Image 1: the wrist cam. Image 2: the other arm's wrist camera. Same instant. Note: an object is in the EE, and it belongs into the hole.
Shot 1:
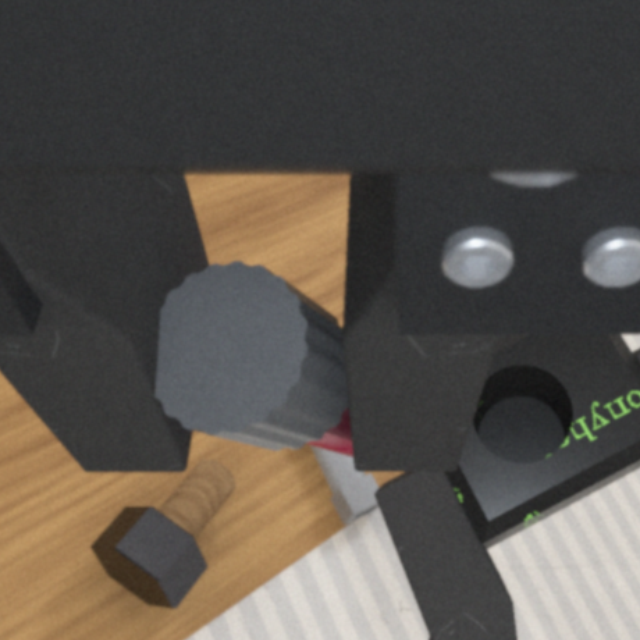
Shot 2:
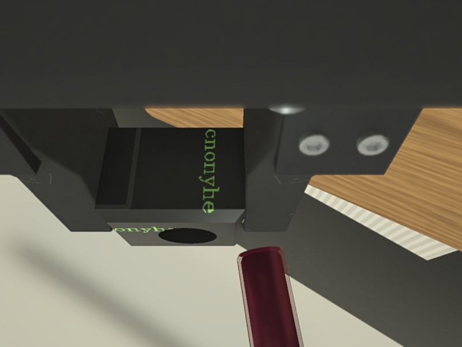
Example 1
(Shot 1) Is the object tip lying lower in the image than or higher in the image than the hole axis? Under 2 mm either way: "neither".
neither

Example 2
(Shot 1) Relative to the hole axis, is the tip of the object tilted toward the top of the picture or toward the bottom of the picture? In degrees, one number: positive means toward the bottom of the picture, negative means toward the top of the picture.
-2.8

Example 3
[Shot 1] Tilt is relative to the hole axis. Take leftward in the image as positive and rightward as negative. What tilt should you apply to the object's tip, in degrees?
7.9°

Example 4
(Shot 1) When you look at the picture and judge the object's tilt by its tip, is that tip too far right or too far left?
The tip is too far right.
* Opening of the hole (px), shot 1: x=522, y=413
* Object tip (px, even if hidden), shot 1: x=382, y=419
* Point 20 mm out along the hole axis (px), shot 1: x=524, y=376
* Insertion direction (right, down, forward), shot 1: [0.12, 0.28, 0.95]
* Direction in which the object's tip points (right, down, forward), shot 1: [0.26, 0.23, 0.94]
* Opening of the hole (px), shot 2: x=187, y=236
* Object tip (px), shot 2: x=259, y=252
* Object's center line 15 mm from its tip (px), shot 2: x=271, y=319
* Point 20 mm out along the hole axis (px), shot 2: x=182, y=336
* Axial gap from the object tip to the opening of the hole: 0.18 cm
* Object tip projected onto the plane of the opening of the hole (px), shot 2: x=259, y=244
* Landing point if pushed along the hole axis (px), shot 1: x=384, y=421

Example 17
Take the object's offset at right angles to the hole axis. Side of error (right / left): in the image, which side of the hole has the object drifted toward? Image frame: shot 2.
Right

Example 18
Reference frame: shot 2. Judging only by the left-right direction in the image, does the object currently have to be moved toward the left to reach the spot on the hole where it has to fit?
Yes
